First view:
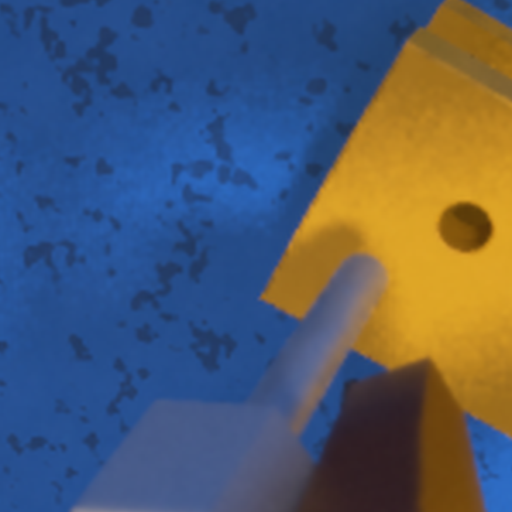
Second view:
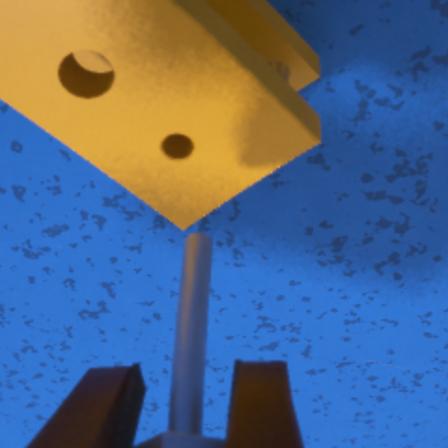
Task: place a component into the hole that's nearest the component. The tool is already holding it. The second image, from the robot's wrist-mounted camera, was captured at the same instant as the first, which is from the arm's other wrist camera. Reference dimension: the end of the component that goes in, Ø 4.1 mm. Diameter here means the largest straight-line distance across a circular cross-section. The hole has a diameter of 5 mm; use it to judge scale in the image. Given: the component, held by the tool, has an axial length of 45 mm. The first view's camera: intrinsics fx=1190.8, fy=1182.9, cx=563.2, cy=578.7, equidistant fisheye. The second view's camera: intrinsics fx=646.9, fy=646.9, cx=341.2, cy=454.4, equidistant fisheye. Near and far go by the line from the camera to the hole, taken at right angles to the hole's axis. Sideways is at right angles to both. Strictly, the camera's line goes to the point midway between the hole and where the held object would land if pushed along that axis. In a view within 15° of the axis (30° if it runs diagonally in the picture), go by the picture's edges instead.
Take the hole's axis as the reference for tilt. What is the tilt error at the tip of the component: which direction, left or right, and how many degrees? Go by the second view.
Left, 2°
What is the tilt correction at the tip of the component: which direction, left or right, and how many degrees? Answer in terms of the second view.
Right, 2°
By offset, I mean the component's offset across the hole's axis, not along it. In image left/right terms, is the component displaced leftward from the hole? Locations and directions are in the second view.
No
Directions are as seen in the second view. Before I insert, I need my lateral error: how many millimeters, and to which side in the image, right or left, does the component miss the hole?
5.8 mm, right
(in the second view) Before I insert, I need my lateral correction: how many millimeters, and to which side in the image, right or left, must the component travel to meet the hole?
5.8 mm, left
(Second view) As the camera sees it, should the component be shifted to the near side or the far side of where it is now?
the near side
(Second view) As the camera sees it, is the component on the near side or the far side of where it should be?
the far side
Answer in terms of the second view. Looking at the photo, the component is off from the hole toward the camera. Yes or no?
No
